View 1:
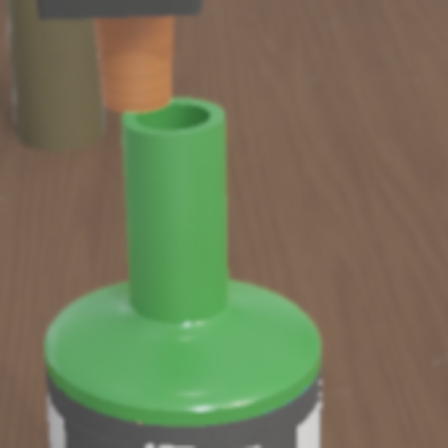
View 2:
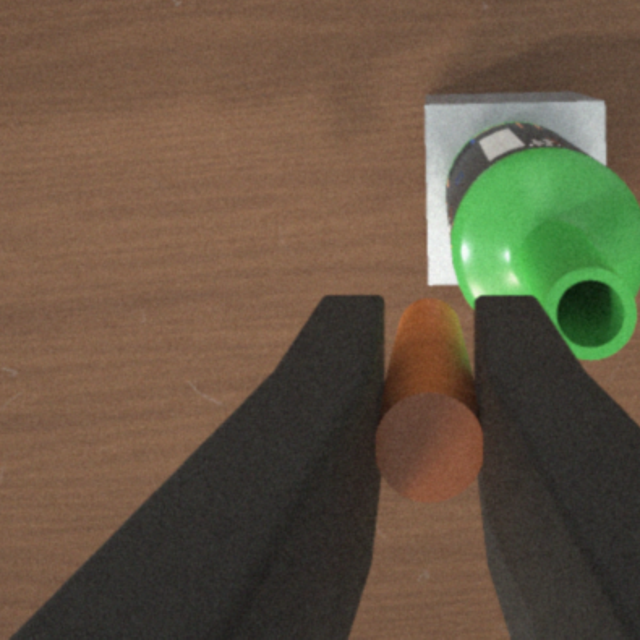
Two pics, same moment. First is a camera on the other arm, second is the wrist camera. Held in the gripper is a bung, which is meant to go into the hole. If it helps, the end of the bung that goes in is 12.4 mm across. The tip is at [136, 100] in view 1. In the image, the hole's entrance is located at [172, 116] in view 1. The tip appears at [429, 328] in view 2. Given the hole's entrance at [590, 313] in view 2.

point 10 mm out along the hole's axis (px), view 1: [171, 63]
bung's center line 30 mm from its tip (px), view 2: [429, 421]
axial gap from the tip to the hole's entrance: 15 mm
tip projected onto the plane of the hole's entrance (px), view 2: [429, 297]
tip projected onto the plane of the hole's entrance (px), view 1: [140, 186]
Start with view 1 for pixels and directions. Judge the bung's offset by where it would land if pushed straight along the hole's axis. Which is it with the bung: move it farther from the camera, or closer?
Move it farther from the camera, 30 mm.
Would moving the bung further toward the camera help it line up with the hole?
No
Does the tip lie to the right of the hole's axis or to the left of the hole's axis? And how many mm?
left, 6 mm
